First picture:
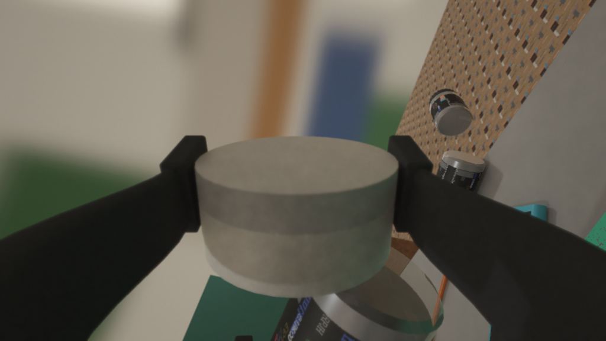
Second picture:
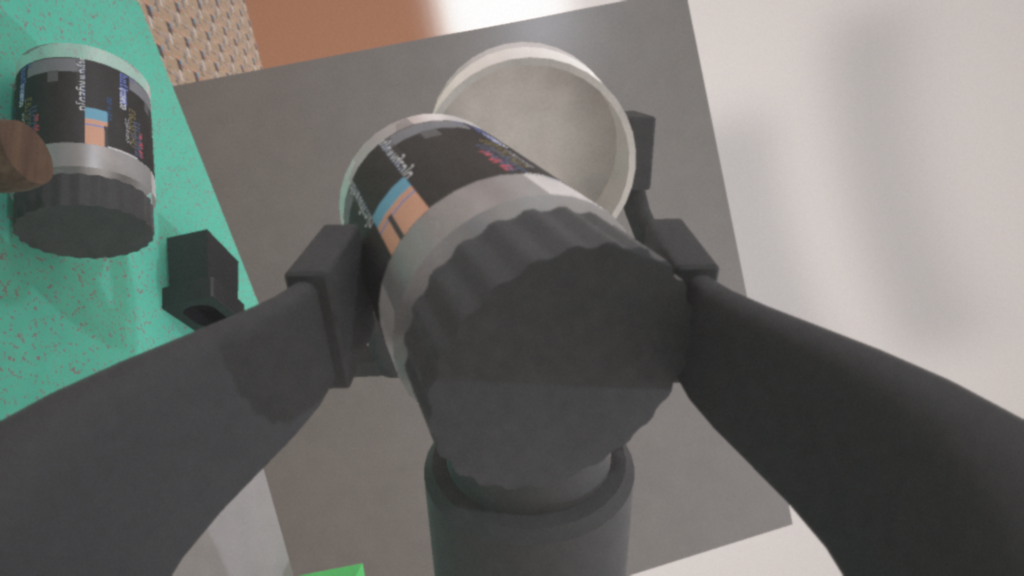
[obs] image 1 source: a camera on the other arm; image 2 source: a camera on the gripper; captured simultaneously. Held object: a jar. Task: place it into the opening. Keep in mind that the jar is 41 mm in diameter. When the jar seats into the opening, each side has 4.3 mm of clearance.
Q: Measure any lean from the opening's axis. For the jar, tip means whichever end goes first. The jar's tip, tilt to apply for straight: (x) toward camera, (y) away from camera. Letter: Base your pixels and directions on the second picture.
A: x
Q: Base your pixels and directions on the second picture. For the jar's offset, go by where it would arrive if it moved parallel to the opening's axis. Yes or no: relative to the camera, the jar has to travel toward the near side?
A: Yes
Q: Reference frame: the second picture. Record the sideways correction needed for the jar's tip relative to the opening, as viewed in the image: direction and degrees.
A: Right, 20°
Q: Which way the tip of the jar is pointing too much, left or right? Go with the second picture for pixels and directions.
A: It points too much to the left.
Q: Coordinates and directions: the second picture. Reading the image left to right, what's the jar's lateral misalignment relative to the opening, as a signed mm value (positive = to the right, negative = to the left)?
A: -23.7 mm
